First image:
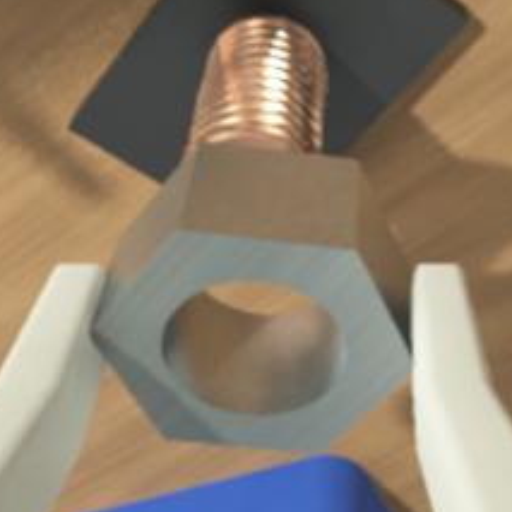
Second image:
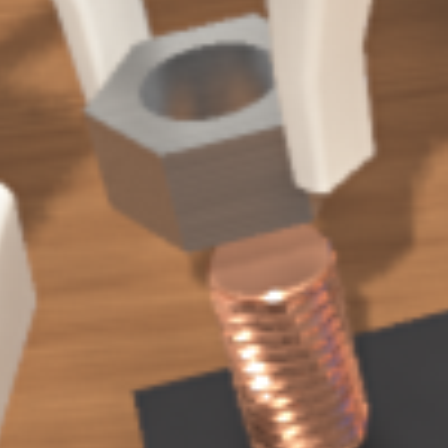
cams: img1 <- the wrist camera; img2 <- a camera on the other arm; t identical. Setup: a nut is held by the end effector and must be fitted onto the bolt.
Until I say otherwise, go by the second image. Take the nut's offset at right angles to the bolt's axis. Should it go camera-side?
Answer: Yes.
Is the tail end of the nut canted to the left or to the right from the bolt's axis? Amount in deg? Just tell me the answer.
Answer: 0°
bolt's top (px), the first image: (247, 191)
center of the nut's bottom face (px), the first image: (267, 253)
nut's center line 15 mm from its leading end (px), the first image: (257, 323)
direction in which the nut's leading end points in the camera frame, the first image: [0.00, -0.54, 0.84]
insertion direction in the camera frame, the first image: [0.00, -0.54, 0.84]
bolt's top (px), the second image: (268, 257)
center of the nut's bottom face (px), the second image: (231, 177)
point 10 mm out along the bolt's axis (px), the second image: (258, 213)
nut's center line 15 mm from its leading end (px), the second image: (215, 107)
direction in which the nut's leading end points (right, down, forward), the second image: [0.11, 0.88, 0.47]
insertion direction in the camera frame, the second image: [0.11, 0.88, 0.47]
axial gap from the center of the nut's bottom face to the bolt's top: 16 mm
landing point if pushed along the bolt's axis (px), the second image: (248, 250)
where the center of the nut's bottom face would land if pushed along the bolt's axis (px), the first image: (275, 190)
